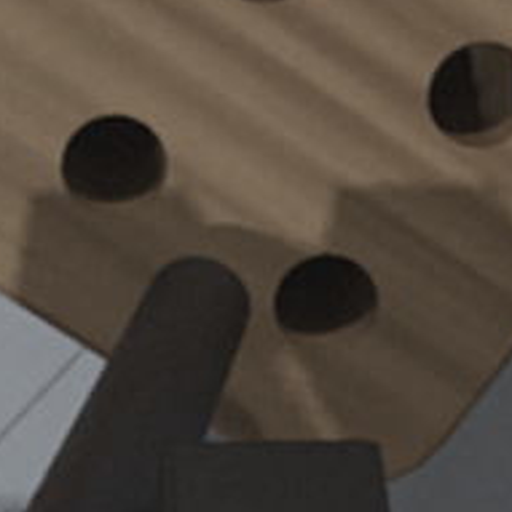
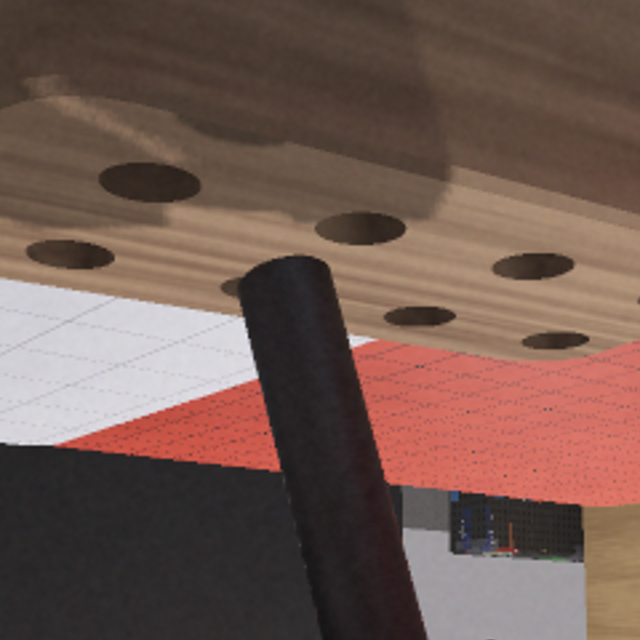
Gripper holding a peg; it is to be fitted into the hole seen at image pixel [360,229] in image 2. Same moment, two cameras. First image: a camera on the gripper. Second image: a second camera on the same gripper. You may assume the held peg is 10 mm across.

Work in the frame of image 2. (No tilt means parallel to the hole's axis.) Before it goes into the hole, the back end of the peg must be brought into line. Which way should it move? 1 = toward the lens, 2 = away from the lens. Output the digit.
2
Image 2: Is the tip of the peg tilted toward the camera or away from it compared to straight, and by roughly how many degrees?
Away from the camera, 6°
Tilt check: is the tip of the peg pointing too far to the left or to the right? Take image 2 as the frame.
left
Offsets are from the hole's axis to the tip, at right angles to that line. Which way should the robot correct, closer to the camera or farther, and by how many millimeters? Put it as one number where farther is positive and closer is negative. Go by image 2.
+10.7 mm
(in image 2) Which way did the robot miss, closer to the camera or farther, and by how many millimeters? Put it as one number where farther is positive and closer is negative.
-10.7 mm
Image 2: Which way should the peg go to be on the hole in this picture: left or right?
right
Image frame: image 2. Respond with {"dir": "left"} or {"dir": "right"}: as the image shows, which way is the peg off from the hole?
{"dir": "left"}
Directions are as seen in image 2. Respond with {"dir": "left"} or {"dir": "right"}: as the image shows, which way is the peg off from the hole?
{"dir": "left"}
